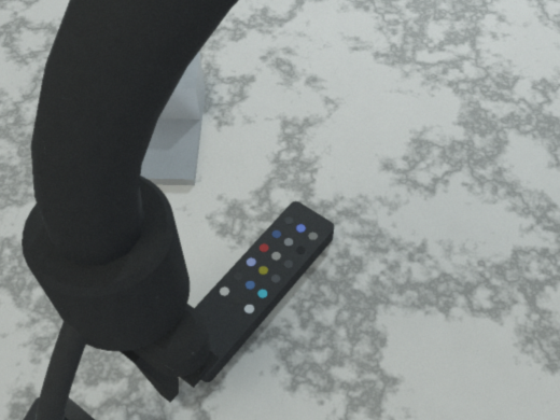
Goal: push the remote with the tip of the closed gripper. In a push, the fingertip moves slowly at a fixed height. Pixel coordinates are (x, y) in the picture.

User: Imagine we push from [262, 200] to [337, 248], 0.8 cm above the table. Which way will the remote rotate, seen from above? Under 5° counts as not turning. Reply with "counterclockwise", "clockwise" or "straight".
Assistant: clockwise
